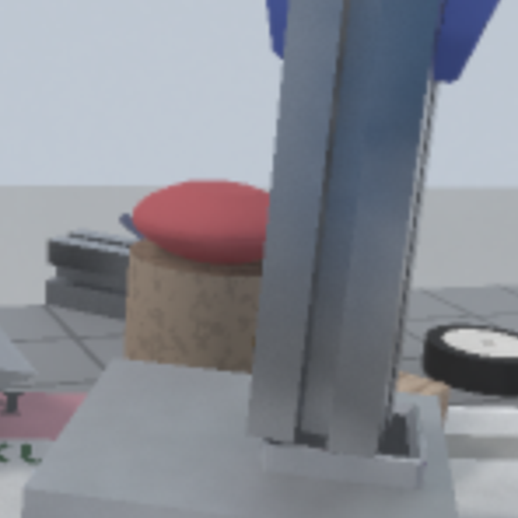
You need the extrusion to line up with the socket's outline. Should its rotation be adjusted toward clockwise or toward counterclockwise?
It should be adjusted toward counterclockwise.
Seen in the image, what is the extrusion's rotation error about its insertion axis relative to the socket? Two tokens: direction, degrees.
clockwise 9
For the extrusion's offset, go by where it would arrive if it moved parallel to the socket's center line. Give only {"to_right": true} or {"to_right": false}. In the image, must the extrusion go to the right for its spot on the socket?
{"to_right": true}
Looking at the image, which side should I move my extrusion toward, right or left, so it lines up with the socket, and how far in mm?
Right, 5.4 mm
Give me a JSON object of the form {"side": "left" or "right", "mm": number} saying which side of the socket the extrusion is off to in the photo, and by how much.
{"side": "left", "mm": 5.4}
